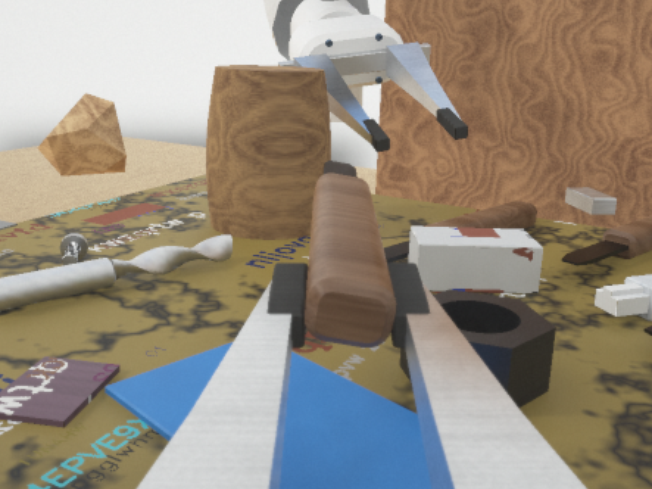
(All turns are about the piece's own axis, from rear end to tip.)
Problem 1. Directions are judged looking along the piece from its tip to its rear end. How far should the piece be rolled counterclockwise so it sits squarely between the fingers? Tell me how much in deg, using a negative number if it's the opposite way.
-10.2
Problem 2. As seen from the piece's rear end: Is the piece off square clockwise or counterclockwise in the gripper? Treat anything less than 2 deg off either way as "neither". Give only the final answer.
Clockwise
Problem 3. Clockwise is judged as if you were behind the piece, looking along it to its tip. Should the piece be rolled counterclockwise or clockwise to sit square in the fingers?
Counterclockwise
